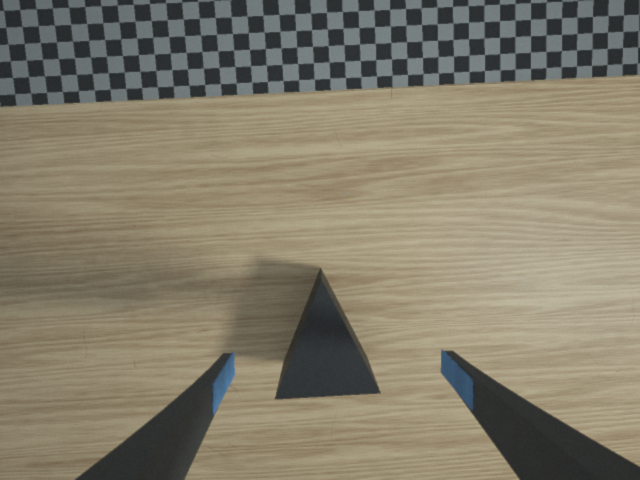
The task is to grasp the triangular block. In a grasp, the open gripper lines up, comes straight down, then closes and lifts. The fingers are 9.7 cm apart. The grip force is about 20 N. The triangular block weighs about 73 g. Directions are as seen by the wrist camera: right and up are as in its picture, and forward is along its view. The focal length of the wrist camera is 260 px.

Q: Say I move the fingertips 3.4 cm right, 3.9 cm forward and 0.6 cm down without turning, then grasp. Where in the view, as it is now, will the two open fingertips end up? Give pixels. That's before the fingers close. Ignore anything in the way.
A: [310, 342] and [466, 341]

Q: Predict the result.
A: A finger hits the triangular block on the way in.

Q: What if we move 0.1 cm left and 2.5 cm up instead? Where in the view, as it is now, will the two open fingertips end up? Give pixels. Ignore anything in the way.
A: [232, 308] and [438, 306]

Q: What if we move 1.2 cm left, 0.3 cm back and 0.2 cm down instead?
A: [206, 370] and [417, 367]

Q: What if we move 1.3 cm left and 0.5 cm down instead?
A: [206, 374] and [413, 371]

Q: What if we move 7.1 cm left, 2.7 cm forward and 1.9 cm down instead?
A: [125, 373] and [296, 371]

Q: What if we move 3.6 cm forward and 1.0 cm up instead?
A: [253, 319] and [413, 317]

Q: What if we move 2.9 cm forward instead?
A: [251, 339] and [417, 337]

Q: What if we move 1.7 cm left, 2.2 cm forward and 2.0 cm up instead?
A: [216, 308] and [391, 306]
